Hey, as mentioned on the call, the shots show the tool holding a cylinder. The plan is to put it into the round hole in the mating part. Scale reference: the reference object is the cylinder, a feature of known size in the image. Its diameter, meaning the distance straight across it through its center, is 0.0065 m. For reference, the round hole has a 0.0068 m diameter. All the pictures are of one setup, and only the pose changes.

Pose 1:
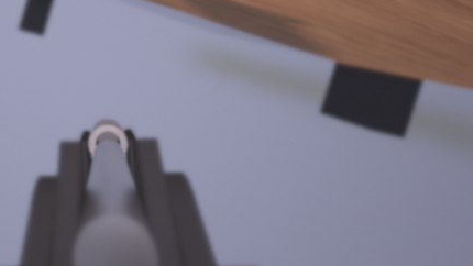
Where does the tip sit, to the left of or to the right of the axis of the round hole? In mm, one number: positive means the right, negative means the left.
0.0
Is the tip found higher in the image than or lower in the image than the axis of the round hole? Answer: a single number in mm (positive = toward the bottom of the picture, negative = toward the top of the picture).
0.0
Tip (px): (108, 155)
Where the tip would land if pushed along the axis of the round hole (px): (108, 143)

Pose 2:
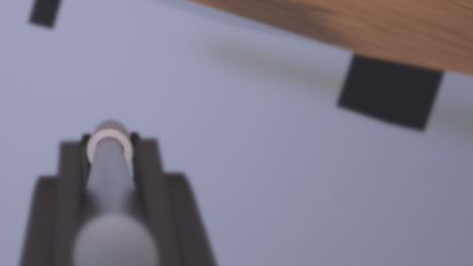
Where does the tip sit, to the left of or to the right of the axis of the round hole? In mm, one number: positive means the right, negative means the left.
-0.1
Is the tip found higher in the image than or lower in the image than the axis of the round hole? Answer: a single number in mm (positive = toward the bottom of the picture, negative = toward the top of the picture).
-0.1
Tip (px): (108, 155)
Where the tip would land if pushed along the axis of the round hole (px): (109, 150)

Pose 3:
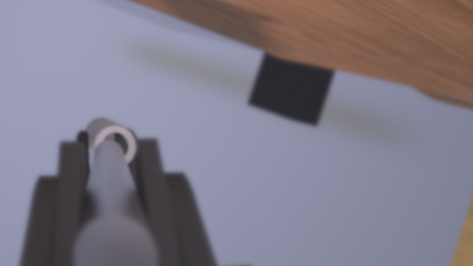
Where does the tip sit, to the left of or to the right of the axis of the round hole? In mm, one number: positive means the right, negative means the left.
-3.8
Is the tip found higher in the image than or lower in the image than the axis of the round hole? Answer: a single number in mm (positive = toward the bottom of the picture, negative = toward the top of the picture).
0.2
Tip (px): (108, 155)
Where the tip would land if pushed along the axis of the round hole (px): (100, 146)

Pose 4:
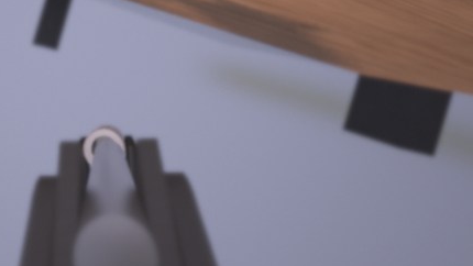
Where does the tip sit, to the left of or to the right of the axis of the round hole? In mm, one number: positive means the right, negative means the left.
1.7
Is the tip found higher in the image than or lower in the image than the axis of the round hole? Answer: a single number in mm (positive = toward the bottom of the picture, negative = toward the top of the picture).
-0.1
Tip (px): (108, 155)
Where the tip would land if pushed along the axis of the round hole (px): (110, 148)

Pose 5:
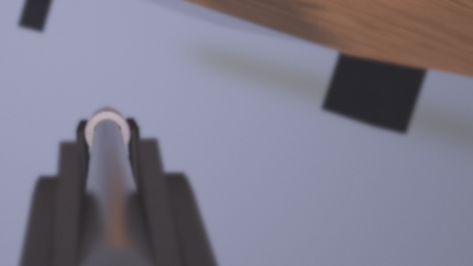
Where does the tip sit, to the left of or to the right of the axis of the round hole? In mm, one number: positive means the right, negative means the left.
0.0
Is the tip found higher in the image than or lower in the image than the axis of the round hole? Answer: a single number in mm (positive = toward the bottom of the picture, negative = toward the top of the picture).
0.0
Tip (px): (107, 136)
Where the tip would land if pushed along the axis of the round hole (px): (107, 133)

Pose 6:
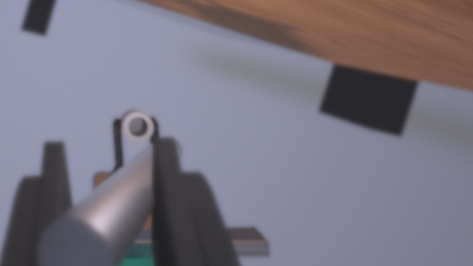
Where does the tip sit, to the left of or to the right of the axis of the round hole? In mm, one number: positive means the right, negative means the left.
1.5
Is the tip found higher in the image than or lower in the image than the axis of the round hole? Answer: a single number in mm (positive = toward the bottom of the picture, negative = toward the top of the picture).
1.2
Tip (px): (167, 151)
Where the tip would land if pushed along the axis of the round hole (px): (142, 130)
